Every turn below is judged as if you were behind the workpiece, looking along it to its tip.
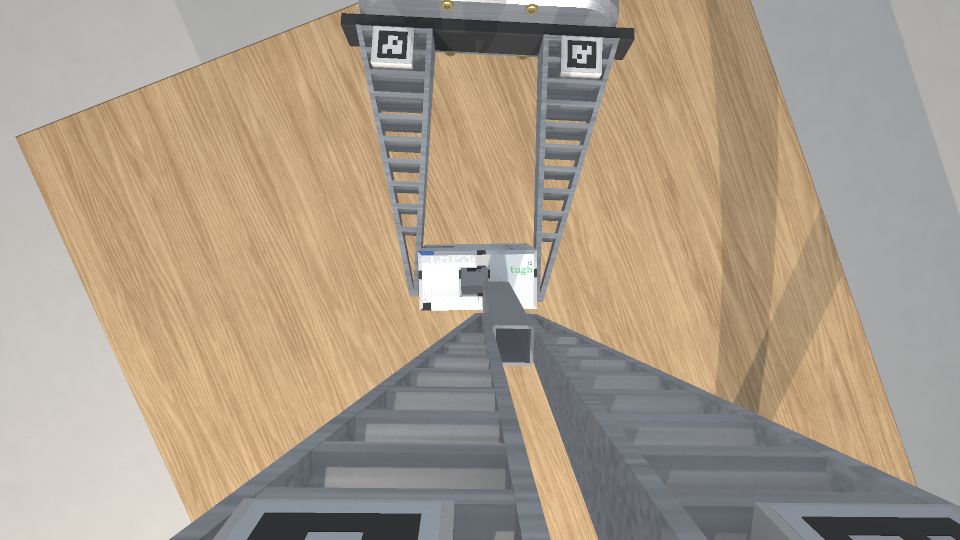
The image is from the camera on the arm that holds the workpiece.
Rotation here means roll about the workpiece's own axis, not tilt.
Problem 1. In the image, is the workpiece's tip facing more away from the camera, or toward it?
Away

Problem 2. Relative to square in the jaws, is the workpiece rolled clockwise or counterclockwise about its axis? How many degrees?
0°
